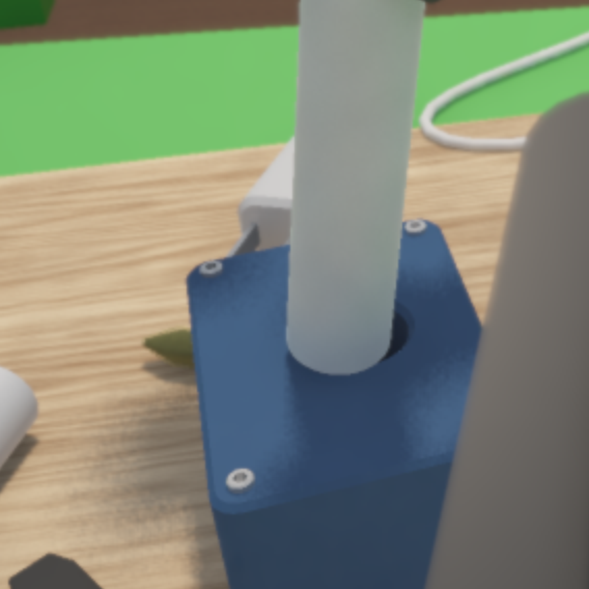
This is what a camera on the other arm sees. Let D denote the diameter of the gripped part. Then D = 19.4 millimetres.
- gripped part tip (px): [338, 336]
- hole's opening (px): [357, 330]
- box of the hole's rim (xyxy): [305, 299, 407, 363]
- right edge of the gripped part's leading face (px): [389, 333]
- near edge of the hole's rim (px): [362, 362]
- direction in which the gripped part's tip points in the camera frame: [-0.14, 0.82, 0.56]
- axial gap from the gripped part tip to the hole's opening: 2 mm
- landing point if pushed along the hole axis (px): [340, 345]

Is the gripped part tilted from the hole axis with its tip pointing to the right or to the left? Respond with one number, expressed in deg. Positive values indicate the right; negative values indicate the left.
-9.1

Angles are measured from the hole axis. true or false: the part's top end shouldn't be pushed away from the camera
false

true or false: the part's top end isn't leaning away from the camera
true

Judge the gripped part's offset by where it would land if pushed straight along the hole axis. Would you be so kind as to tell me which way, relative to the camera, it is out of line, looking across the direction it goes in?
Toward the camera
